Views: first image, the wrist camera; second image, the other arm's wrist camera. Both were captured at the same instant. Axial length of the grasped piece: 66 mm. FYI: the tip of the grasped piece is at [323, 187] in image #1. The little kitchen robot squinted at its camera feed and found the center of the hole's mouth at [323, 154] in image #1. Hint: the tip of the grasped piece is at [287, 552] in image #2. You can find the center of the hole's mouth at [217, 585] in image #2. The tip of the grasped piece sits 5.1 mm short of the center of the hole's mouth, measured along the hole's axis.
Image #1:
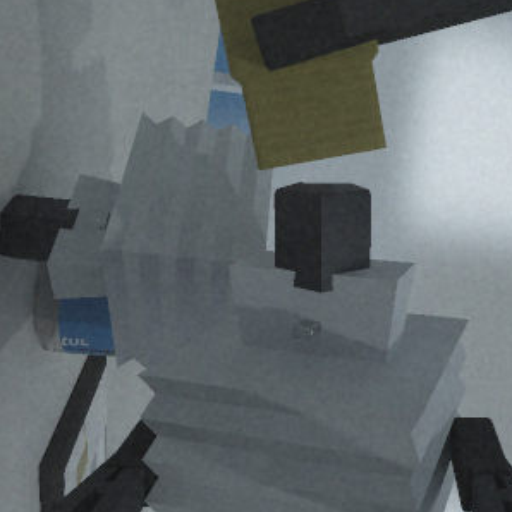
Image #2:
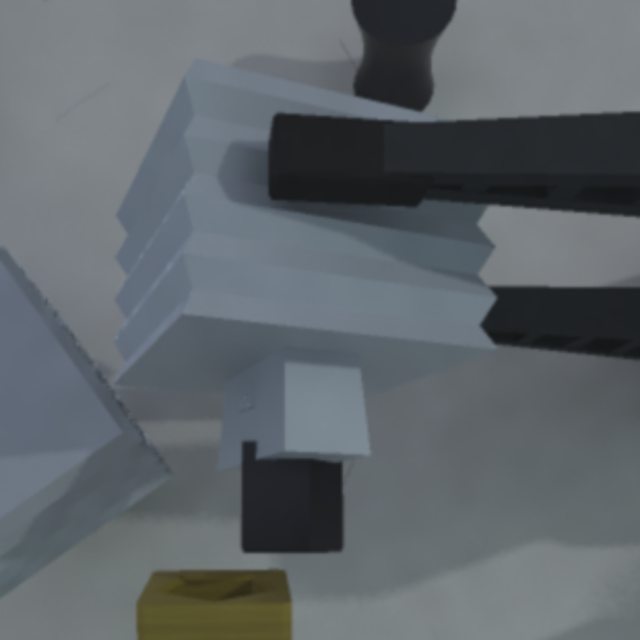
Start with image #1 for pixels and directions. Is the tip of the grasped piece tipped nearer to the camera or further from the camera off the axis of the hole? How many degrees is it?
0 deg

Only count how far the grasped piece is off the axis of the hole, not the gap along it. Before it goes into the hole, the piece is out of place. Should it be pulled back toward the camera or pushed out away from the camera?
Pushed out

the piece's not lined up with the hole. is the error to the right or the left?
to the left

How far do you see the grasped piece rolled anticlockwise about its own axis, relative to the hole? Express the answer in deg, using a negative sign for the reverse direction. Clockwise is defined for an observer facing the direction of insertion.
+19

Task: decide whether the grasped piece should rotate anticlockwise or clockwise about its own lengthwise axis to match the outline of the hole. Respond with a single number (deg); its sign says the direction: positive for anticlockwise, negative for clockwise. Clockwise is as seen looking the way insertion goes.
-19
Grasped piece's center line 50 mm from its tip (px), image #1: [323, 436]
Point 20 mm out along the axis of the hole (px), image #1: [341, 249]
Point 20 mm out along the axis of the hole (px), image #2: [216, 462]
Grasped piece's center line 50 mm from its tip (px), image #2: [287, 255]
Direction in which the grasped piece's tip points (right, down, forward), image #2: [0.00, 1.00, -0.09]
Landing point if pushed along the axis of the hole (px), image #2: [287, 583]
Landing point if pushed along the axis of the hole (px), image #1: [318, 160]

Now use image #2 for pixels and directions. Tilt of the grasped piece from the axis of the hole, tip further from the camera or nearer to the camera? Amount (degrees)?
Nearer, 11 deg
